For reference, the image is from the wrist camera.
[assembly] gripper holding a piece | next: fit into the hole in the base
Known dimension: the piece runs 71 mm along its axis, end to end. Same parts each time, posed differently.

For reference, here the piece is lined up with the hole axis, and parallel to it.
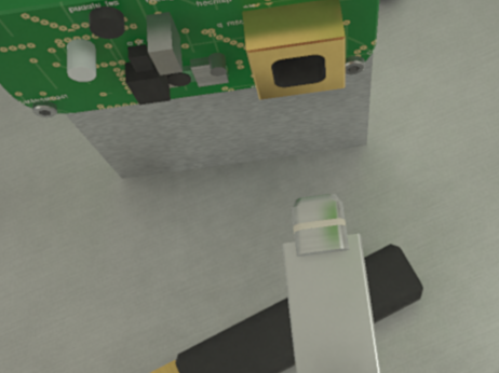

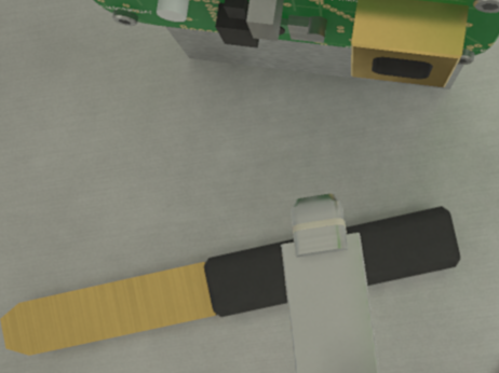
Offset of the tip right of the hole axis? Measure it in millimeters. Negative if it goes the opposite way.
-12.7
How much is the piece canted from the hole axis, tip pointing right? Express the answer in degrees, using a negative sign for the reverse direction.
-15.5
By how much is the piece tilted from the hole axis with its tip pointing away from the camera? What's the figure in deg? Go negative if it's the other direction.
+14.9
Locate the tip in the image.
(316, 202)

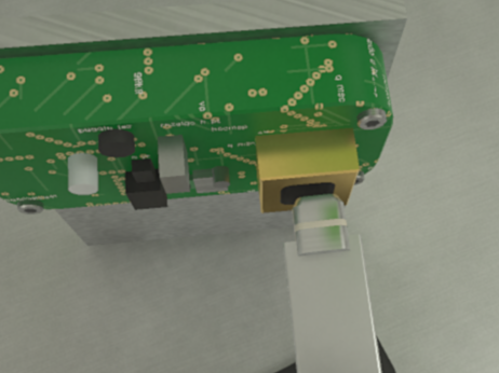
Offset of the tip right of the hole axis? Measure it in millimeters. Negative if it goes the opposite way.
+1.6
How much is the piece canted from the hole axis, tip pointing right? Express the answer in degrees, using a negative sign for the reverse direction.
0.0
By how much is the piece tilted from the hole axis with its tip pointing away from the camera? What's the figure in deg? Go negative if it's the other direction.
0.0
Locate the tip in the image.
(316, 202)
